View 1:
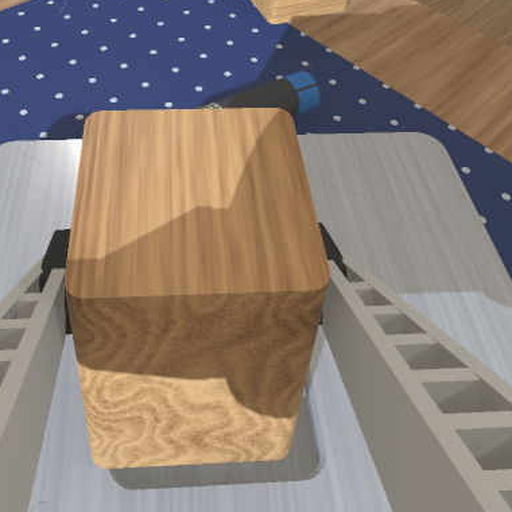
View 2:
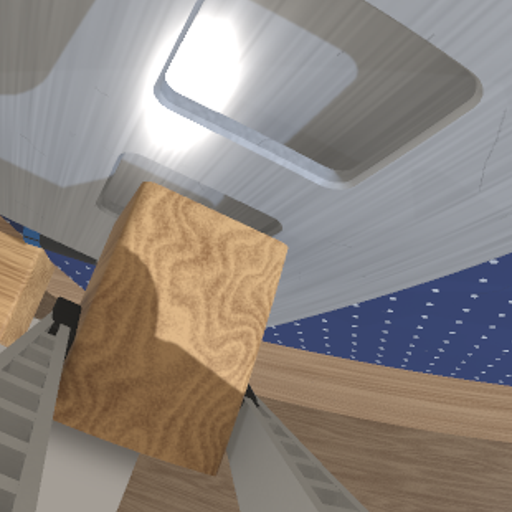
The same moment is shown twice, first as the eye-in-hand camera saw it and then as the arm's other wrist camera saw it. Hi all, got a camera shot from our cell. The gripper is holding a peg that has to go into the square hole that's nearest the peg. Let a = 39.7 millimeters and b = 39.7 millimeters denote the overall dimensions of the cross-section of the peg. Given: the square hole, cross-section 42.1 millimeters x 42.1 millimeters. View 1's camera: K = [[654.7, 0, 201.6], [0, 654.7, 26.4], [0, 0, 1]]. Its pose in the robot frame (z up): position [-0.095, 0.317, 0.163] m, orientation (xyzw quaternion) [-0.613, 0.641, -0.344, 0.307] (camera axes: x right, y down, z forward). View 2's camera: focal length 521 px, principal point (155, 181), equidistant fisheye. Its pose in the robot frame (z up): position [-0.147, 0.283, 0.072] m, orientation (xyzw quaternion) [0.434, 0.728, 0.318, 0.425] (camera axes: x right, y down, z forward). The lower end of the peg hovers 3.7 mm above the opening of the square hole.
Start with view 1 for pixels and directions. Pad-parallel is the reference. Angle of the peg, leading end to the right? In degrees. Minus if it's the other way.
0
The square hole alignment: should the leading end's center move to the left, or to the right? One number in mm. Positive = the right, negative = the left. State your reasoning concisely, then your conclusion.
Leading end at (188, 363), square hole at (212, 372)
Gap along the axis ≈ 3.7 mm
Pushed straight in, it lands at (188, 371)
Its miss has a component of 23.7 px to the left
Scale that way ≈ 4.48 px/mm
Offset = 23.7 / 4.48 = 5.3 mm
So: 5.3
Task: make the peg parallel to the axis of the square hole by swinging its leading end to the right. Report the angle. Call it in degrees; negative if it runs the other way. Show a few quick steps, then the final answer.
Leading end at (188, 363)
50 mm back along its center line: (192, 214)
If it were straight, that would be at (192, 214)
The difference has a component of 0.0 px to the left
At about 5.68 px/mm, that's 0.0 / 5.68 = 0.0 mm
Its rear end leans asin(0.0 / 50) = 0° that way
So: 0
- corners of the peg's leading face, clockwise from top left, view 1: (103, 285), (265, 279), (293, 459), (89, 469)
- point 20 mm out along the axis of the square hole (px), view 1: (215, 321)
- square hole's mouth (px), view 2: (180, 216)
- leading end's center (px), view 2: (193, 236)
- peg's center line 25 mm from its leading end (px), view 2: (162, 322)
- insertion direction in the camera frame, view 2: [0.34, -0.83, 0.44]
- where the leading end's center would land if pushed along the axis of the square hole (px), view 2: (197, 224)
